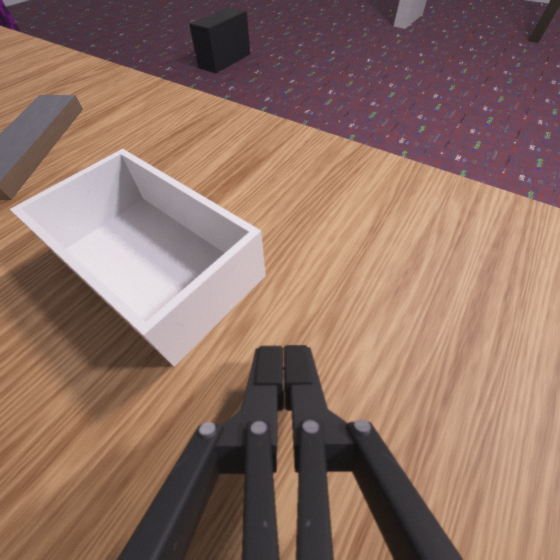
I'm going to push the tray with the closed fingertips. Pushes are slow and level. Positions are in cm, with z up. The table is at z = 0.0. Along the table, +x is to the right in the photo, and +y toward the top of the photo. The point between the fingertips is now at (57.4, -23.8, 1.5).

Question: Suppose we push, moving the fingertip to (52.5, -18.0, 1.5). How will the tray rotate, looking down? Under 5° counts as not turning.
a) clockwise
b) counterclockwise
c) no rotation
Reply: b

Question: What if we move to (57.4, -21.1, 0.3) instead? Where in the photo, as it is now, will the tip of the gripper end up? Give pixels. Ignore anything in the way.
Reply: (283, 316)

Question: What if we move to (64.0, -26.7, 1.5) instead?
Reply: (450, 427)

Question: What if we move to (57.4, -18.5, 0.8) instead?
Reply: (282, 271)
